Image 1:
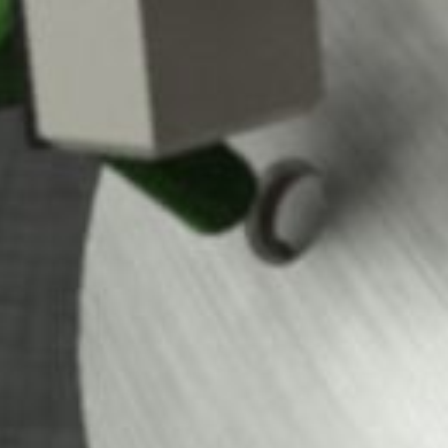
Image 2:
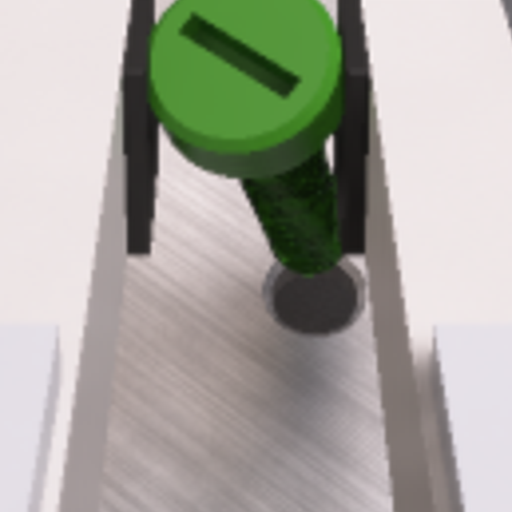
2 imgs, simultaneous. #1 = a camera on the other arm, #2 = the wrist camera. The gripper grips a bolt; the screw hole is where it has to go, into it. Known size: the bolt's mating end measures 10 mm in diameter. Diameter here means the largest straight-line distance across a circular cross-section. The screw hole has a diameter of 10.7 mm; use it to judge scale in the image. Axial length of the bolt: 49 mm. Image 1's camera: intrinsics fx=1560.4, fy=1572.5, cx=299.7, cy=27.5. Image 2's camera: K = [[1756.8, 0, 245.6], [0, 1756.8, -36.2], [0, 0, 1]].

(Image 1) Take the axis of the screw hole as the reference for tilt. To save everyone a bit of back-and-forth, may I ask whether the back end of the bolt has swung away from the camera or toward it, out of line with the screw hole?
Toward
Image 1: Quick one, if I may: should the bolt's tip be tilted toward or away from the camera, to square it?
Toward
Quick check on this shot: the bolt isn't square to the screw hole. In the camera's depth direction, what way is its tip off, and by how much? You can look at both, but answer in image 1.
Away from the camera, 8.5°
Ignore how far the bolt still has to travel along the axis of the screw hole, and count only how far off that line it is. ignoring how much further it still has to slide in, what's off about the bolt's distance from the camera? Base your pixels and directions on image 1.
it's too close
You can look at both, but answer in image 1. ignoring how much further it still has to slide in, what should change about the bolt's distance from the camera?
make it farther
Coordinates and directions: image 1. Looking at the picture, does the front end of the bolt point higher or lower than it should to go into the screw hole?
lower
